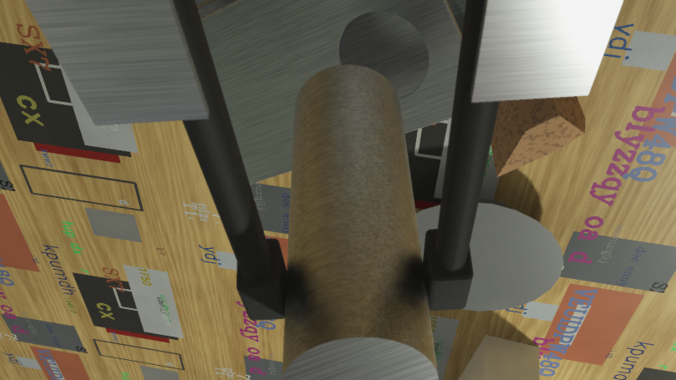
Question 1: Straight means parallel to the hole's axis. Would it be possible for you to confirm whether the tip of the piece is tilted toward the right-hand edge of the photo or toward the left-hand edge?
It is tilted toward the left-hand edge.
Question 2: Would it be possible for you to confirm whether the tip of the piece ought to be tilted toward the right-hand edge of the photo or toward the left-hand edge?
It ought to be tilted toward the right-hand edge.
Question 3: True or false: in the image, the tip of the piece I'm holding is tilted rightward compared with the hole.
False
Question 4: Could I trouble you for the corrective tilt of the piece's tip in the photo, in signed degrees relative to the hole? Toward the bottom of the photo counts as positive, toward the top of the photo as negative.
+6°
